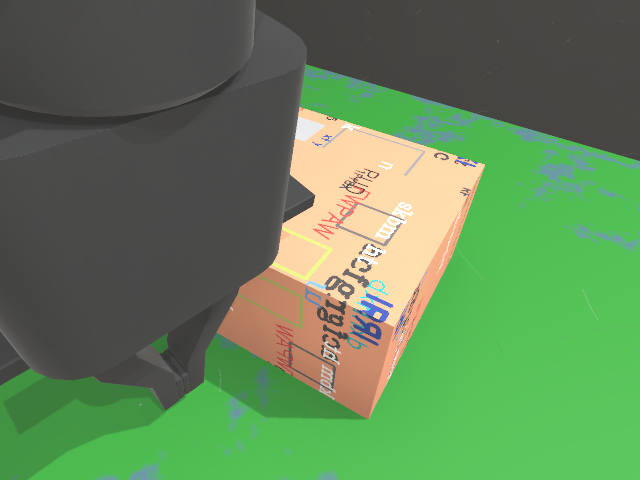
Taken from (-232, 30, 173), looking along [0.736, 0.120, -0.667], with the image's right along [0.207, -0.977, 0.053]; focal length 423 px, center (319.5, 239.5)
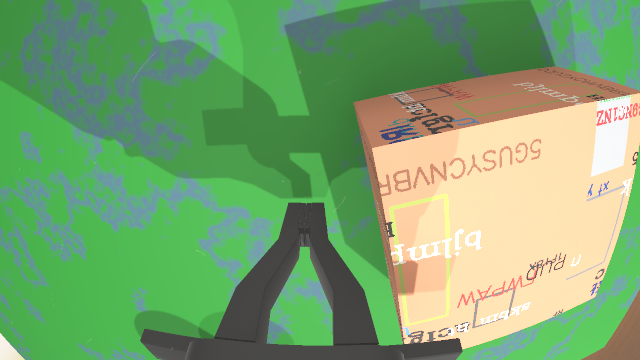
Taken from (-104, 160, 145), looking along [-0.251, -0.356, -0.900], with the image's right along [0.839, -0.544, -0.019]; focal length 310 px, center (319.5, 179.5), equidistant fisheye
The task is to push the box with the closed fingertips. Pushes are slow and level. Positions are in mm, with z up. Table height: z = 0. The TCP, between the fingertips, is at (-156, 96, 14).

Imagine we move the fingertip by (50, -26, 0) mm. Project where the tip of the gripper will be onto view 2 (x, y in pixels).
(418, 203)

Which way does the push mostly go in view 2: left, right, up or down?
right

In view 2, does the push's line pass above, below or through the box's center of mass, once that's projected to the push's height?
Through it

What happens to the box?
It slides along with almost no turn.
